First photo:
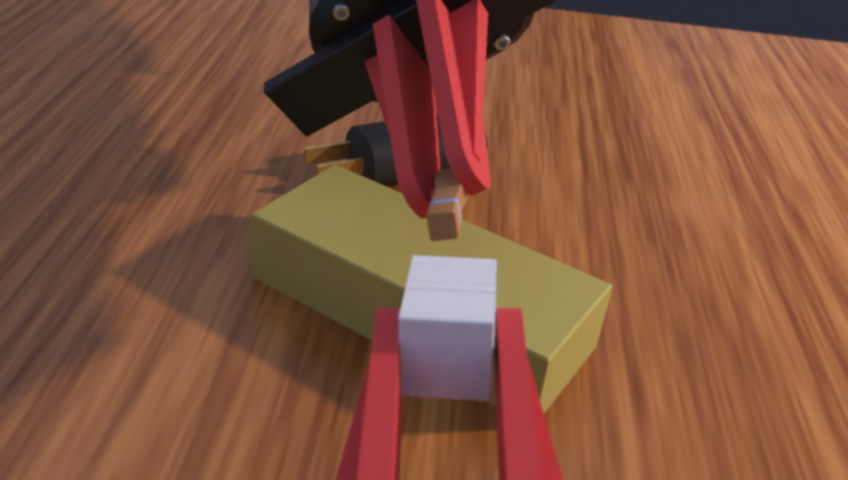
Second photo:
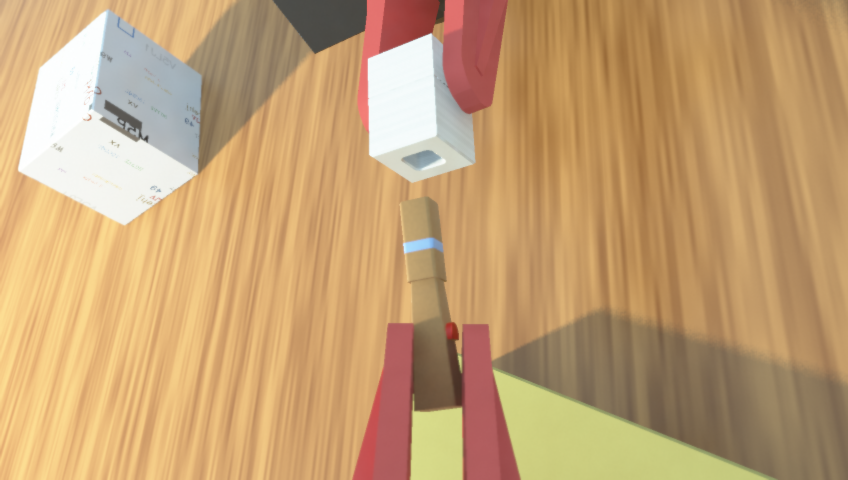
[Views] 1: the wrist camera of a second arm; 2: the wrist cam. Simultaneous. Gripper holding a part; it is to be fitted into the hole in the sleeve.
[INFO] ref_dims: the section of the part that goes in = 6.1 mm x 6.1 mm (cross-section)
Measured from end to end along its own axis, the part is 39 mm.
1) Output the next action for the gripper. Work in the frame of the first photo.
Swing the part's tail end 7° toward the camera, pivoting on its tip. Twist it 10° counterclockwise, as seen from its tail end. Move the part 4.1 mm right and 7.8 mm away from the camera. Then slide it straight in.
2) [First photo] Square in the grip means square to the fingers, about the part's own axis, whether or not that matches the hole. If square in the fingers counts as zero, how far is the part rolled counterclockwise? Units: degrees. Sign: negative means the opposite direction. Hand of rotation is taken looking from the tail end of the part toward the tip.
+20
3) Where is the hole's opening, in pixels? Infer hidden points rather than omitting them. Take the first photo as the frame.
x=453, y=293
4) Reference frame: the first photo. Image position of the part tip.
x=442, y=226
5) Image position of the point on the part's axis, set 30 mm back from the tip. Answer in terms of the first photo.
x=451, y=190
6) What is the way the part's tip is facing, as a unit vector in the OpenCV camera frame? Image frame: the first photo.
[-0.09, 0.30, -0.95]
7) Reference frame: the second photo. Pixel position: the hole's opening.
x=423, y=160
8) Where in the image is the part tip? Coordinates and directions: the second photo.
x=418, y=202
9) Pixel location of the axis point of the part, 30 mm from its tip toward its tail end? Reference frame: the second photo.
x=435, y=357
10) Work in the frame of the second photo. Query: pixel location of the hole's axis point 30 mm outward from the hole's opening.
x=429, y=297
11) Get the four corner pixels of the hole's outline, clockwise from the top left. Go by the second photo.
x=400, y=159, x=428, y=149, x=445, y=162, x=418, y=170
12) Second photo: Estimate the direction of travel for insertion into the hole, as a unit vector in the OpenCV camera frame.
[-0.04, -0.93, 0.37]
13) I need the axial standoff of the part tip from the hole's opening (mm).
13.5 mm
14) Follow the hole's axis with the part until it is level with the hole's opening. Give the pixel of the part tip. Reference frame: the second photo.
x=416, y=141
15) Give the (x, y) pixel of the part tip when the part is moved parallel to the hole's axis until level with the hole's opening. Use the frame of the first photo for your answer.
x=437, y=255
